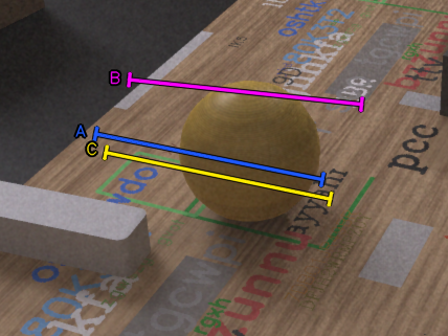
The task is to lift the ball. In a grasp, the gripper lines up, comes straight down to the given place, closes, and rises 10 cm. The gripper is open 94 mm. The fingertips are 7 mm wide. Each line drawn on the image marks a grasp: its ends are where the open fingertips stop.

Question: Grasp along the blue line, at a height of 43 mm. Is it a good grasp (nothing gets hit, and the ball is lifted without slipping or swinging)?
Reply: No
